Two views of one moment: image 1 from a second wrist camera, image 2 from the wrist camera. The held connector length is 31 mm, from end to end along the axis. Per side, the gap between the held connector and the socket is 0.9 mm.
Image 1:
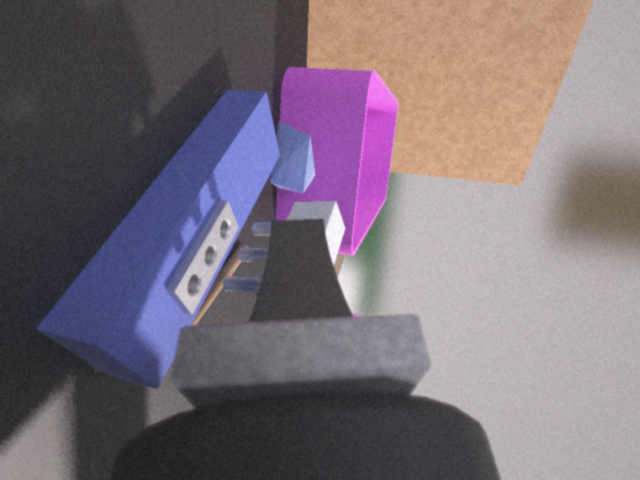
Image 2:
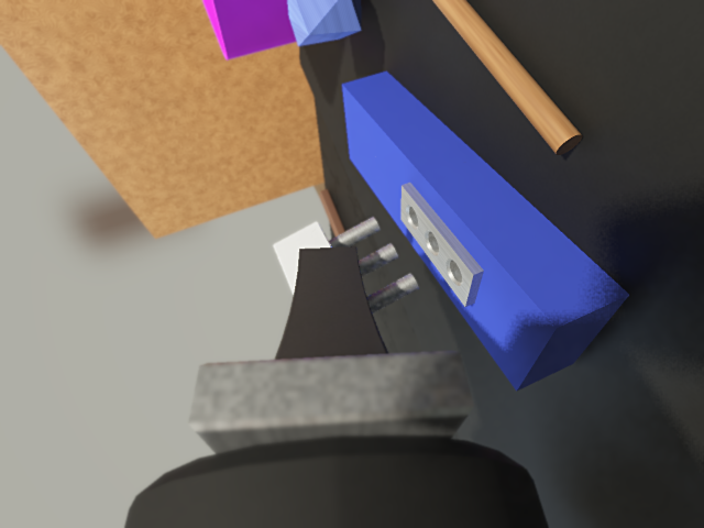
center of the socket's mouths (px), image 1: (211, 255)
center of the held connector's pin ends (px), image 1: (242, 254)
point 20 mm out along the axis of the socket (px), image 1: (265, 264)
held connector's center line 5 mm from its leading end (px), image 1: (255, 254)
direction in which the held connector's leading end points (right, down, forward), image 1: [-0.92, -0.02, 0.38]
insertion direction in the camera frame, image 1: [-0.96, -0.15, 0.23]
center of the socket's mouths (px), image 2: (431, 243)
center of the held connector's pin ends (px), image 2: (394, 250)
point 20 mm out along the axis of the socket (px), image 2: (368, 267)
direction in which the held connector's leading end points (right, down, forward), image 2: [0.88, -0.47, 0.01]
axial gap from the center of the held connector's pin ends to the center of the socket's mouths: 10.8 mm
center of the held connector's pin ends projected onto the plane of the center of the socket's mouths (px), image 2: (427, 237)
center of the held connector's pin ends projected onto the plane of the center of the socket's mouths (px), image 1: (214, 249)
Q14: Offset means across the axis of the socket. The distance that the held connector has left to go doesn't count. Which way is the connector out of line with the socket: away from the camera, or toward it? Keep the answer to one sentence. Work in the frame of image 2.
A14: It is out of line away from the camera.
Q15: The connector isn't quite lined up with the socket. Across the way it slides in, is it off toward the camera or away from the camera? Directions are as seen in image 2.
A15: away
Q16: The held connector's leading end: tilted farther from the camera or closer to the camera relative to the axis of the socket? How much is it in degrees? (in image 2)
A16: closer, 9.6 deg
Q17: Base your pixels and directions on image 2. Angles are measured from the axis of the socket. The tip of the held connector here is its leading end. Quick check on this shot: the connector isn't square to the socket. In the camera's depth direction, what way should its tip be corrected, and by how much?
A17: Away from the camera, 9.6°
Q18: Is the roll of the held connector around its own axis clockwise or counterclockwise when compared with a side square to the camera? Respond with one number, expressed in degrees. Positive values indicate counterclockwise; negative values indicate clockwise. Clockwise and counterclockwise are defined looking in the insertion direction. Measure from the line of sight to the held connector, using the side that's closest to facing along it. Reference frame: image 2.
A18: 34.7
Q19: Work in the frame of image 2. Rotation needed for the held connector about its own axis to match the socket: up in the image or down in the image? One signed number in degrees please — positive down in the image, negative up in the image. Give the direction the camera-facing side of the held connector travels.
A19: -1.6
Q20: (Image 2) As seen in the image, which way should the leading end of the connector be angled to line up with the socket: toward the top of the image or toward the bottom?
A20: bottom
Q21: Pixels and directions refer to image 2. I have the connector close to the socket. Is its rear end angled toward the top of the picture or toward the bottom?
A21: Bottom
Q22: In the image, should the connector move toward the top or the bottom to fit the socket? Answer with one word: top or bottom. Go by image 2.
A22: bottom
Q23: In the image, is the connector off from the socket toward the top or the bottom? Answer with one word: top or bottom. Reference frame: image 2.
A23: top
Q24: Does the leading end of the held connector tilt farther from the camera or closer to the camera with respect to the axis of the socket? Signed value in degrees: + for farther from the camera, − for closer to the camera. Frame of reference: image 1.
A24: 10.2
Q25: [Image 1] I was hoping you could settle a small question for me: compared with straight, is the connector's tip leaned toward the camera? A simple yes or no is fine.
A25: No
